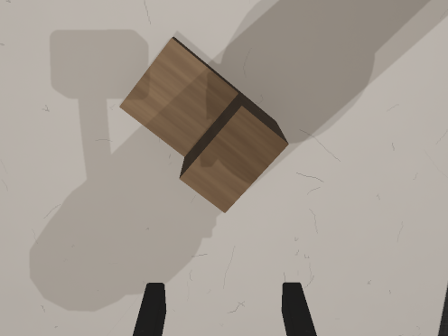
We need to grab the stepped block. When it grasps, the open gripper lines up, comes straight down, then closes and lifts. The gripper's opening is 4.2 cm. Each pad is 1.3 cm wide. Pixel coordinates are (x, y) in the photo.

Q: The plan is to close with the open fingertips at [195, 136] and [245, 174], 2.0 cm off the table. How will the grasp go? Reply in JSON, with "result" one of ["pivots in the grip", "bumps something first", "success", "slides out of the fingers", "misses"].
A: {"result": "success"}
